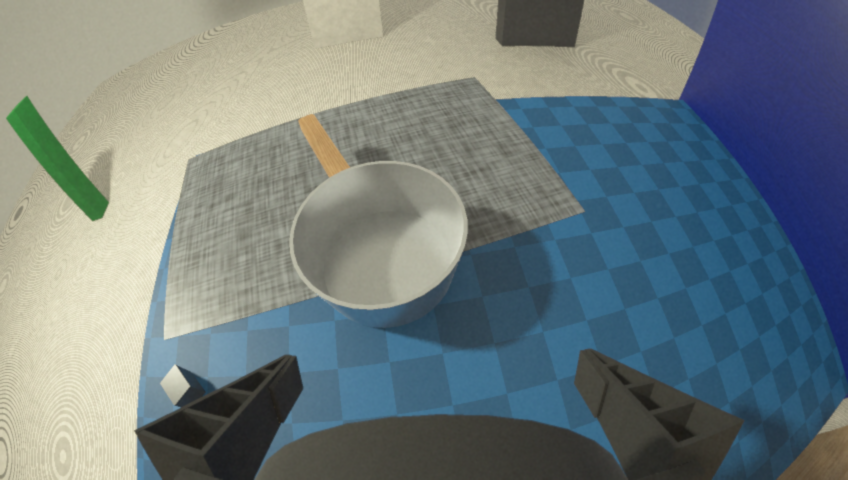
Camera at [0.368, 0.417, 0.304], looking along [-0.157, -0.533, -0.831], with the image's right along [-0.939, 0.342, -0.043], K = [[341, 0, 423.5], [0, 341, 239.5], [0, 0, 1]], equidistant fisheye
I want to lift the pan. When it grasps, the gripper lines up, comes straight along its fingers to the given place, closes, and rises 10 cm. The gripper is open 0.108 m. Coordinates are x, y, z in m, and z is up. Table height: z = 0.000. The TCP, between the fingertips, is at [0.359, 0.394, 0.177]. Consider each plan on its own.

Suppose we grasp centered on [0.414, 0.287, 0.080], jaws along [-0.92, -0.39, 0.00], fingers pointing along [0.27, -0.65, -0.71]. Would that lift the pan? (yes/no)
no

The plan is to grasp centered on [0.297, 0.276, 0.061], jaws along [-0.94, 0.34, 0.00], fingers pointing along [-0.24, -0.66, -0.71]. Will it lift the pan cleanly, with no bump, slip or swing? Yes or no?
No

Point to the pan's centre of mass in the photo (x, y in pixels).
[379, 245]

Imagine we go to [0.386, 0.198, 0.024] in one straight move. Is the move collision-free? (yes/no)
no
